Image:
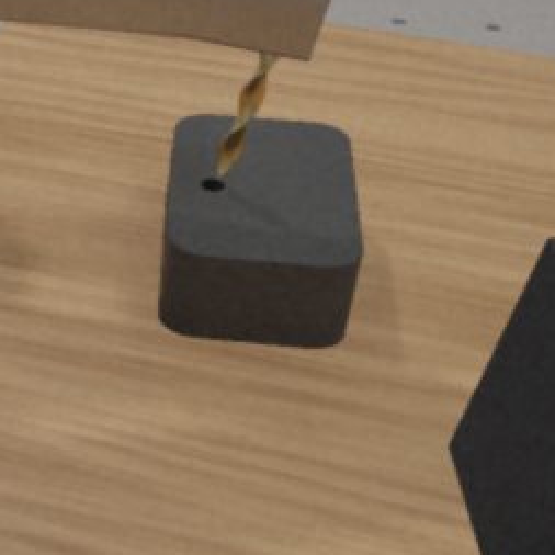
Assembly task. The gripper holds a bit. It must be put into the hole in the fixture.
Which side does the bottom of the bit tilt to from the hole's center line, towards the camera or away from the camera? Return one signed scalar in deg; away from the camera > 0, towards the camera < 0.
2

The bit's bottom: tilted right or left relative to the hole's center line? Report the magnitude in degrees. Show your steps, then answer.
Bottom at [222, 169]
20 mm back along its center line: [255, 85]
If it were straight, that would be at [235, 80]
The difference has a component of 21.2 px right
At about 5.24 px/mm, that's 21.2 / 5.24 = 4.0 mm
Its top leans asin(4.0 / 20) = 12° that way, so its bottom points left
=> Left, 12°

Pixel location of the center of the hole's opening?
[212, 185]

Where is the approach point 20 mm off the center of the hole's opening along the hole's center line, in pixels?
[225, 97]

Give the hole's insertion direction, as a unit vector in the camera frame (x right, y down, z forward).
[0.01, 0.78, 0.63]

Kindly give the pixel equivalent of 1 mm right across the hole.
5.0

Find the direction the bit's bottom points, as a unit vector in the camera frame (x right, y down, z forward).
[-0.18, 0.72, 0.67]

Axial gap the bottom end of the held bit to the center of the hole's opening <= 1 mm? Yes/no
No

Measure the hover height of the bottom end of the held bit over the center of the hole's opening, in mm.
3.8 mm

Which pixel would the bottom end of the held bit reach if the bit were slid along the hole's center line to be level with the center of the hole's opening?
[219, 186]
